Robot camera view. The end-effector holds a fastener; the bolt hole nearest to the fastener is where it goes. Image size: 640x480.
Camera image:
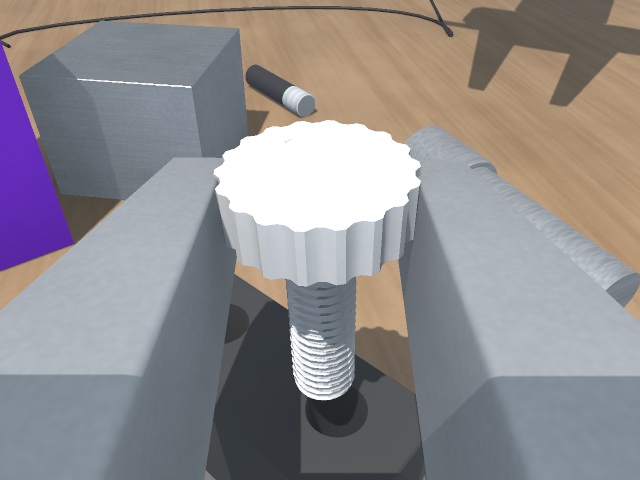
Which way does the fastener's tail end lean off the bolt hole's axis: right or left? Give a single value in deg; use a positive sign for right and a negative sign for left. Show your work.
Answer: Tip at (324, 375)
30 mm back along its center line: (319, 232)
If it were straight, that would be at (327, 231)
The difference has a component of 7.8 px left
At about 7.82 px/mm, that's 7.8 / 7.82 = 1.0 mm
Its tail end leans asin(1.0 / 30) = 2° that way, so its tip points right
Answer: -2
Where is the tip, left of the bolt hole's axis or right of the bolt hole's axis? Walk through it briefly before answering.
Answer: Tip at (324, 375), bolt hole at (336, 408)
Gap along the axis ≈ 5.8 mm
Pushed straight in, it lands at (323, 396)
Its miss has a component of 13.3 px left
Scale that way ≈ 5.93 px/mm
Offset = 13.3 / 5.93 = 2.2 mm
Answer: left
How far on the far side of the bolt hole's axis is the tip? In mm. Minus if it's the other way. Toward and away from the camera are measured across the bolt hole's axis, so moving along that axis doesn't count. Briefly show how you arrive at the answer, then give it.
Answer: Tip at (324, 375), bolt hole at (336, 408)
Gap along the axis ≈ 5.8 mm
Pushed straight in, it lands at (323, 396)
Its miss has a component of 11.0 px farther from the camera
Scale that way ≈ 5.13 px/mm
Offset = 11.0 / 5.13 = 2.1 mm
Answer: 2.1
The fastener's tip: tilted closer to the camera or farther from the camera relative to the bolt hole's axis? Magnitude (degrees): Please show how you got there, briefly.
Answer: If it were straight, the fastener would be seen about 37° from end-on
It's seen about 36° from end-on
Its tail end leans 37 - 36 = 1° closer to the camera, so its tip points farther from the camera
Answer: farther, 1 deg
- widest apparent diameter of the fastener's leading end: 59 px
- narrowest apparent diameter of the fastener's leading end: 49 px
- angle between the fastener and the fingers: 90 deg
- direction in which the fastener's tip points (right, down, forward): [0.02, 0.77, 0.64]
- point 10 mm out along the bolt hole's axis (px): (338, 371)
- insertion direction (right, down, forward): [-0.01, 0.78, 0.63]
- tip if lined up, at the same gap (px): (337, 387)
